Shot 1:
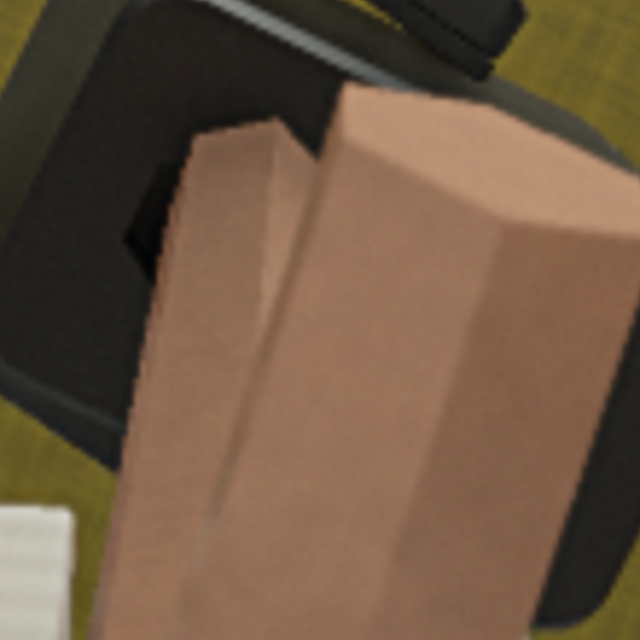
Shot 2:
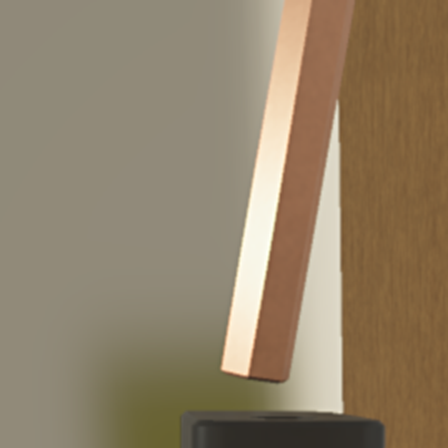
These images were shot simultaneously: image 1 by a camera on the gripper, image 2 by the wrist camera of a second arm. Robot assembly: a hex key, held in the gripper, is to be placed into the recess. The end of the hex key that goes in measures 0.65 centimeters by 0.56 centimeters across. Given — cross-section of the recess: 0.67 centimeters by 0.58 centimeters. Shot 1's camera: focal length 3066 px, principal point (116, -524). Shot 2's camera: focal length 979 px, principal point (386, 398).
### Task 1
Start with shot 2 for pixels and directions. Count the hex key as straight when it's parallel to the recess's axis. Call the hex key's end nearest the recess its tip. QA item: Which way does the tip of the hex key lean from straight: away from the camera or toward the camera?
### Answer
The tip leans 4.3° away from the camera.

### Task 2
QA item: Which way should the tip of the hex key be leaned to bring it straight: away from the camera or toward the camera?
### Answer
The tip should be leaned 4.3° toward the camera.

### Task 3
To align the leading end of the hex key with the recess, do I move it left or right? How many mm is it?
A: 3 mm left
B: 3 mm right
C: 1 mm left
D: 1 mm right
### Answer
B

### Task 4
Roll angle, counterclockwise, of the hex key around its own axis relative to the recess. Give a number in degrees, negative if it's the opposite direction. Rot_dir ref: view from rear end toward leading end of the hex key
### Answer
9.7

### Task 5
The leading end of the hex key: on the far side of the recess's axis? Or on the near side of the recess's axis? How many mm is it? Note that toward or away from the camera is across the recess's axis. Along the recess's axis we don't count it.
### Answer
0 mm

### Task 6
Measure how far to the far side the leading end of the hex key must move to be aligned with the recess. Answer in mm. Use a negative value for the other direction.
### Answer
0

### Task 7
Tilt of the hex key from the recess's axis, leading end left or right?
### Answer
left

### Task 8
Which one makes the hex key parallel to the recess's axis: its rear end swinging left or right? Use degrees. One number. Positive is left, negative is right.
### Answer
9.0
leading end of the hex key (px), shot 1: (252, 195)
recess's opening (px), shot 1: (206, 234)
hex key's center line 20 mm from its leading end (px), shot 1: (230, 391)
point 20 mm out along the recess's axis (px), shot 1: (266, 378)
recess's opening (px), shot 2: (284, 417)
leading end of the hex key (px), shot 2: (255, 378)
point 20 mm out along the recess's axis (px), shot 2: (287, 204)
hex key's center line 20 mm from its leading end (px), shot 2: (292, 164)
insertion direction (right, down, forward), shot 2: [-0.01, 1.00, 0.02]
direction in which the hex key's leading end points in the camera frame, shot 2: [-0.18, 0.98, 0.07]
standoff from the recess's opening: 4 mm
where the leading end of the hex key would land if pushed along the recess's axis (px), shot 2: (254, 417)
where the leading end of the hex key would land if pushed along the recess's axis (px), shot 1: (241, 174)

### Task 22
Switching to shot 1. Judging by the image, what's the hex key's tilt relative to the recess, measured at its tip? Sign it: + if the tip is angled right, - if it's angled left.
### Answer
8.6°
